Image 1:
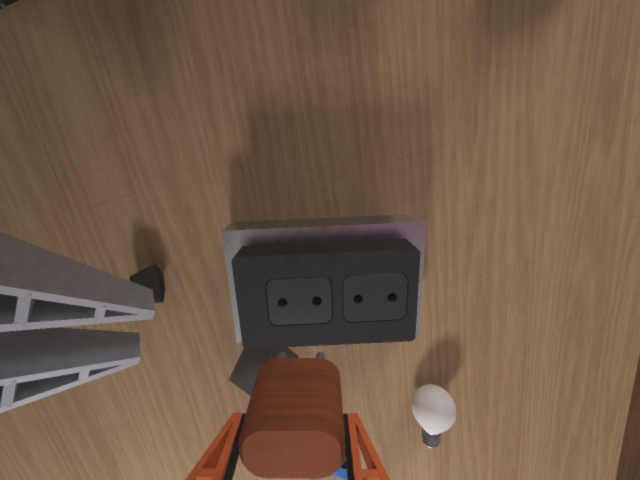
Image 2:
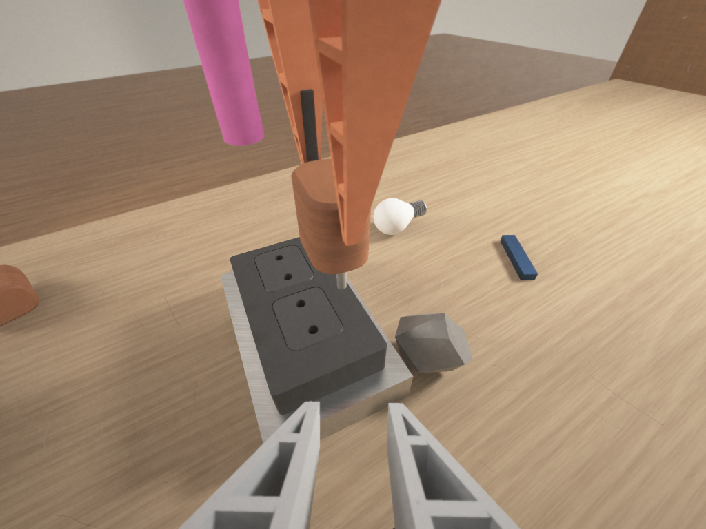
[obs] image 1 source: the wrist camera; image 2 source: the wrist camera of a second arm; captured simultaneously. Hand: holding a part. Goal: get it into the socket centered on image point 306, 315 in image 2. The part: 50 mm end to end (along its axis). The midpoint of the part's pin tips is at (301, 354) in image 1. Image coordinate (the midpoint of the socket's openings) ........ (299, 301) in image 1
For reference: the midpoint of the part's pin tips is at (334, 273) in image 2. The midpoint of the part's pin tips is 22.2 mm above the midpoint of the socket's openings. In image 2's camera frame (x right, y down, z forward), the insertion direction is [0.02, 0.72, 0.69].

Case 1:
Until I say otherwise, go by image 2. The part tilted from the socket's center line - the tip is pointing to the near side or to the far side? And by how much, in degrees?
1° to the far side
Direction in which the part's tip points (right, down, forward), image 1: [0.00, -0.30, 0.96]
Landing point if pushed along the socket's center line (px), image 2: (336, 303)
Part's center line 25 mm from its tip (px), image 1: (297, 395)
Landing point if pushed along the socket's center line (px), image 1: (303, 329)
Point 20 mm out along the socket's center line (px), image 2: (301, 289)
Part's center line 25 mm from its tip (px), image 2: (332, 232)
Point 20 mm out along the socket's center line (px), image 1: (297, 321)
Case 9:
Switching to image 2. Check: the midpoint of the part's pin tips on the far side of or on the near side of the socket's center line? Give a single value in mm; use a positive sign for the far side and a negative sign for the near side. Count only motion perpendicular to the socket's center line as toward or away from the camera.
5.6
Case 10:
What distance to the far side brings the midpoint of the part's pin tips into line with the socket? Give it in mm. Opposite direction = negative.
-5.6
